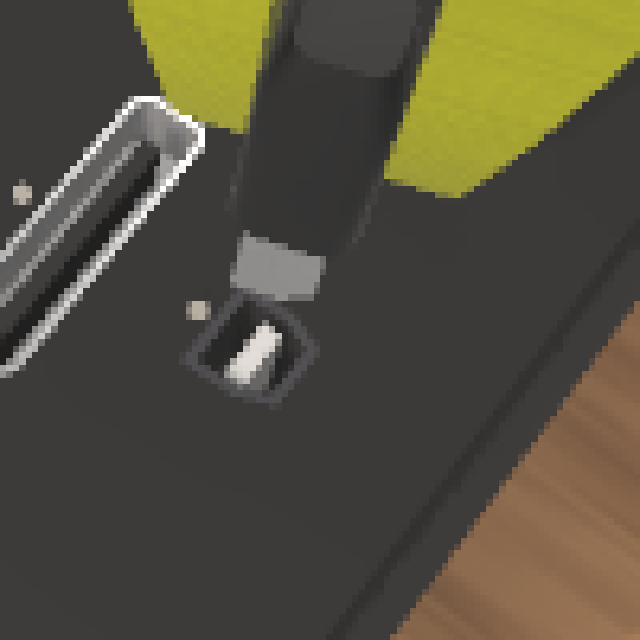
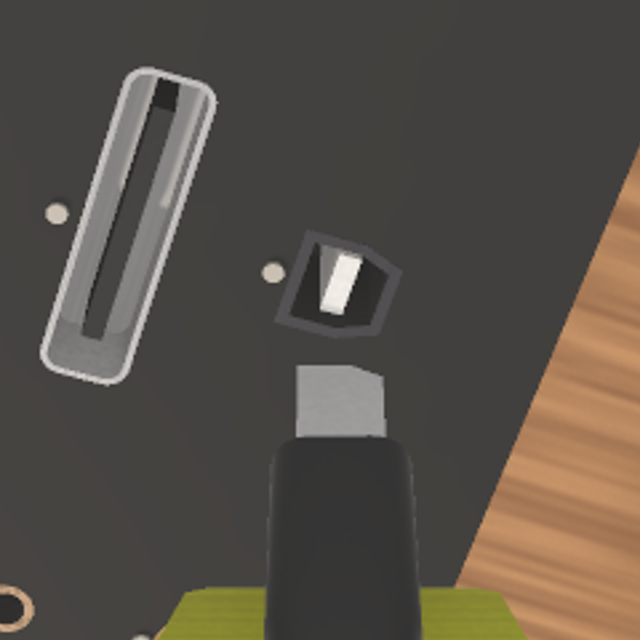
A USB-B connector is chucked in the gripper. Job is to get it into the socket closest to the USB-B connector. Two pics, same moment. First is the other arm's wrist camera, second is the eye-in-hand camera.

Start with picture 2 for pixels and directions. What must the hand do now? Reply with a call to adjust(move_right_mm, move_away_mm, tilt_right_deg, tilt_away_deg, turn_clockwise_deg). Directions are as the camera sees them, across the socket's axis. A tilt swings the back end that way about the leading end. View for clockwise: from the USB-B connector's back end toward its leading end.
adjust(0.0, 0.1, 0, 0, 18)
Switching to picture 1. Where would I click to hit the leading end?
(281, 260)
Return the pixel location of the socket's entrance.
(255, 349)
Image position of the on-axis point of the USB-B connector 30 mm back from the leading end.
(338, 77)
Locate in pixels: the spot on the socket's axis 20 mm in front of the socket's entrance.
(284, 249)
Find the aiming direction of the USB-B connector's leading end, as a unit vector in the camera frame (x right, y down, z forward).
[-0.02, 0.38, 0.92]
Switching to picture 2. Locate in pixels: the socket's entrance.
(340, 289)
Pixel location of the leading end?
(340, 402)
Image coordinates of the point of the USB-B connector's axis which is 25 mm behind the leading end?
(342, 601)
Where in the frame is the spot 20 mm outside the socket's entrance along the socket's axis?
(340, 418)
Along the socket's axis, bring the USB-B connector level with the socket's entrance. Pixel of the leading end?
(340, 288)
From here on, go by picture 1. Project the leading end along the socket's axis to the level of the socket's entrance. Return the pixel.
(255, 349)
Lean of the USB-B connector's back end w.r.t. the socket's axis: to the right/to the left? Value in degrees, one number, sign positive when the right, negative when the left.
0
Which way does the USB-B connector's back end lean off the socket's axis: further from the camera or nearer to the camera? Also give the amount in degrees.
0°
